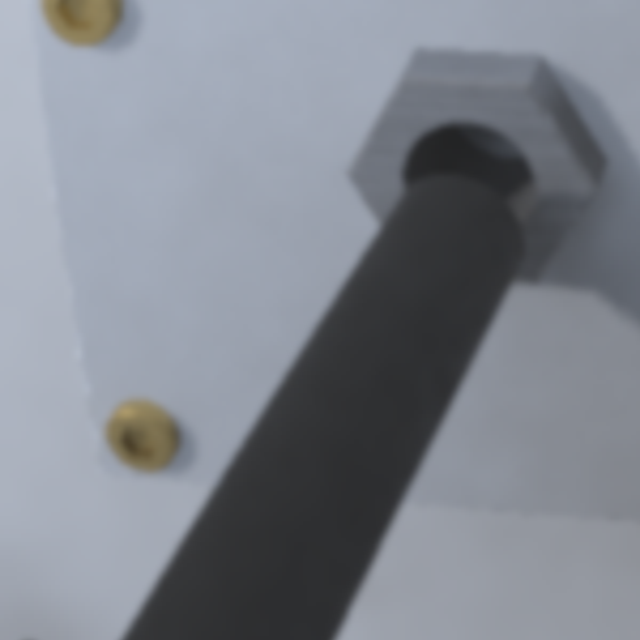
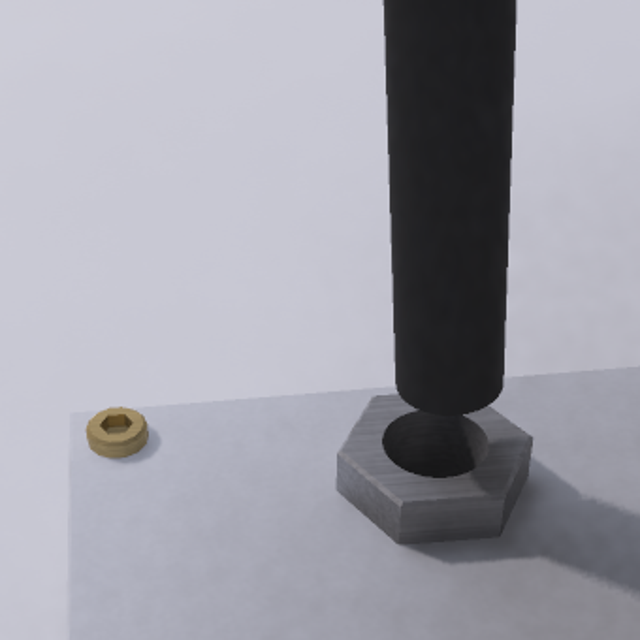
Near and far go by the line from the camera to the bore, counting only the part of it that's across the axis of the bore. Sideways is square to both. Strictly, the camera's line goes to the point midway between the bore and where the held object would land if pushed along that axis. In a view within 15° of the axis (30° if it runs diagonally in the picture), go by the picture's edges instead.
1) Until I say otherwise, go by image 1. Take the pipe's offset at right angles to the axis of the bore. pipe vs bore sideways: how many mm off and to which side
0.8 mm, right
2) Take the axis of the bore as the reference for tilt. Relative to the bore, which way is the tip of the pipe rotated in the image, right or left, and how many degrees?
Right, 3 degrees
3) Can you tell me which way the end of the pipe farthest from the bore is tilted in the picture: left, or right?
Left
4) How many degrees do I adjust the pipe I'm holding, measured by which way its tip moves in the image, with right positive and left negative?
-3°
